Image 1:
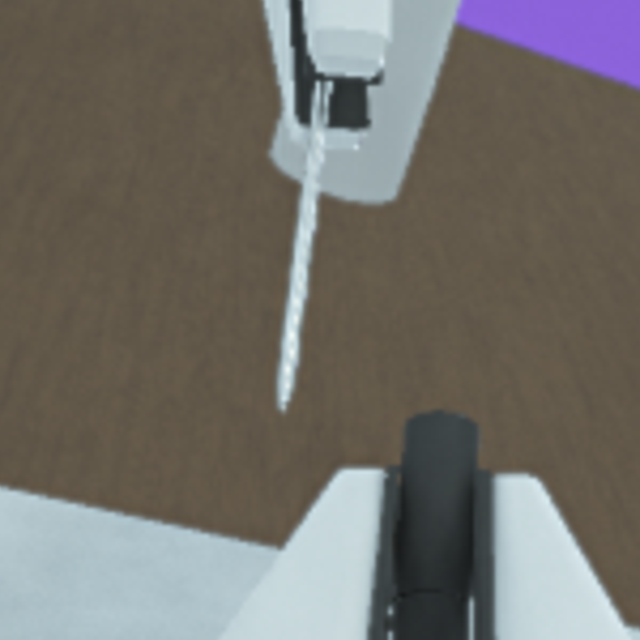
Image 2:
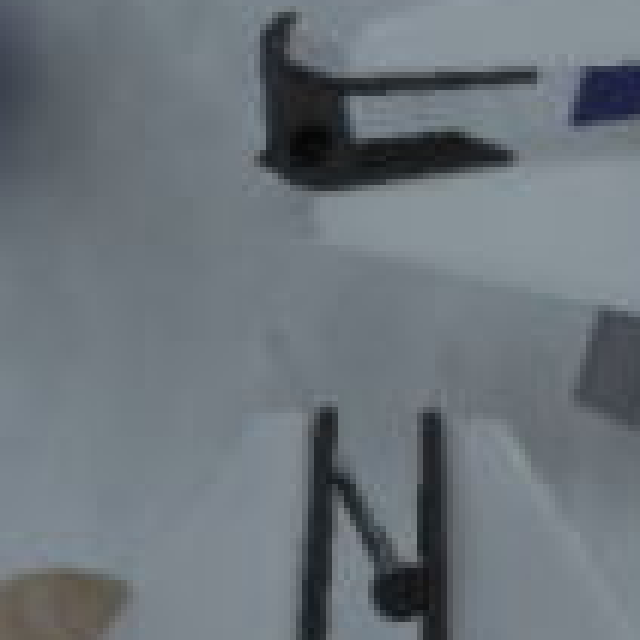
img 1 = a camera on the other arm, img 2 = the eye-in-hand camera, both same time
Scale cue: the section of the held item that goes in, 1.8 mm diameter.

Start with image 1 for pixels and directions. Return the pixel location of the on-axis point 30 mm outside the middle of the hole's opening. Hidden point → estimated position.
(454, 193)

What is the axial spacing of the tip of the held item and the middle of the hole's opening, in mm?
0.7

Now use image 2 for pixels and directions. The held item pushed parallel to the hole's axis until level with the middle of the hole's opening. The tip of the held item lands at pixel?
(269, 323)

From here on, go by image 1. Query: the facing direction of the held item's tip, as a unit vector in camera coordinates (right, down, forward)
[-0.08, 0.96, -0.25]

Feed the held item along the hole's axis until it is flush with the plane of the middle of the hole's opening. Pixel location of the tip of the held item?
(281, 416)

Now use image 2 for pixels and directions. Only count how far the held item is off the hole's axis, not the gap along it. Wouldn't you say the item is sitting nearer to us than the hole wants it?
No

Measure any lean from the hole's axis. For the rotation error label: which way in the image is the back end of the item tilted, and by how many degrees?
Right, 7.9°

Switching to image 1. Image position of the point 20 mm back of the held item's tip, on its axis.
(303, 242)

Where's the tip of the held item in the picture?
(281, 410)

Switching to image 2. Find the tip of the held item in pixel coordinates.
(270, 325)

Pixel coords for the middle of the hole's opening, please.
(311, 147)

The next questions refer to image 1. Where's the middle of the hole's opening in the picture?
(442, 424)

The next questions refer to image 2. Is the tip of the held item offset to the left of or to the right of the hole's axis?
Left

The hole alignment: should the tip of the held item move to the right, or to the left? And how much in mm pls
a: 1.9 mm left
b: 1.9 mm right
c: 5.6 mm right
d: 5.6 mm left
c

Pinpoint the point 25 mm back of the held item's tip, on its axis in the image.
(317, 423)

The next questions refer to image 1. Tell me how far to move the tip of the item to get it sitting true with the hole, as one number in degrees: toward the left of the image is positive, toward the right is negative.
-1.7°
